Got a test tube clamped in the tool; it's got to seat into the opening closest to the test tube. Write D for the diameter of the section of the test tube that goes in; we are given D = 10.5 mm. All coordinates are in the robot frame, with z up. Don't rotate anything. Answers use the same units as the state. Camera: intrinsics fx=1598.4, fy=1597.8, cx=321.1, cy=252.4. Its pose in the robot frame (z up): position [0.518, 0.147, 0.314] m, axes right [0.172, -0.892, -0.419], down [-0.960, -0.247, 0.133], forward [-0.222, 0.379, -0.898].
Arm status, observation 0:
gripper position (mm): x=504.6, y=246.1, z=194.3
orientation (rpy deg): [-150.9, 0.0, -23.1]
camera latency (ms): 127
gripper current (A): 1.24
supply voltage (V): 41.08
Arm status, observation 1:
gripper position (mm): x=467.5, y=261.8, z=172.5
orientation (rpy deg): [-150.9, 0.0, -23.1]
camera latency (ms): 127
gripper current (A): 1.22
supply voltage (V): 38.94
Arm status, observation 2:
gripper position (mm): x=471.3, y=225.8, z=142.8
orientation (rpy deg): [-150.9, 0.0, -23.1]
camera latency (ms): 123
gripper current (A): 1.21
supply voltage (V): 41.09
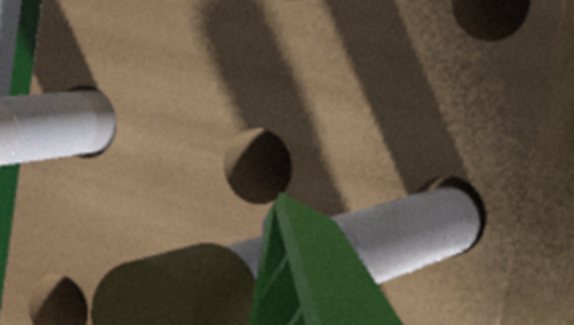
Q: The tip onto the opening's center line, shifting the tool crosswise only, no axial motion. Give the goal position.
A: x=471.7, y=226.5, z=142.8
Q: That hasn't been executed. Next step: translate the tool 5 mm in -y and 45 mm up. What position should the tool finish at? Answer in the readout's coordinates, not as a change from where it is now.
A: x=471.3, y=220.8, z=187.8
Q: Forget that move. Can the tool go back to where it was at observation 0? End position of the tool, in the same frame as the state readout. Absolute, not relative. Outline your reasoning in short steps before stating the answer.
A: Now at x=471.3, y=225.8, z=142.8
Move by x=33.3, y=20.3, z=51.5
x: 471.3 + 33.3 = 504.6
y: 225.8 + 20.3 = 246.1
z: 142.8 + 51.5 = 194.3
Final answer: x=504.6, y=246.1, z=194.3
